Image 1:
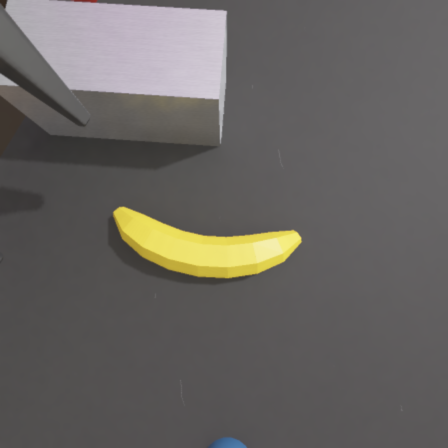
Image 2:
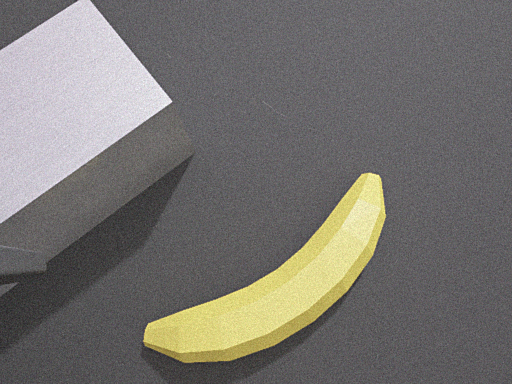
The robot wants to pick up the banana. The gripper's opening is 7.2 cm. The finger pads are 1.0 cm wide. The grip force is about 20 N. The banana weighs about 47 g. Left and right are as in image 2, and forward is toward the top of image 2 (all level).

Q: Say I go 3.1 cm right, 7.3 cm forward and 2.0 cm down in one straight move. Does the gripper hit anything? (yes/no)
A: yes
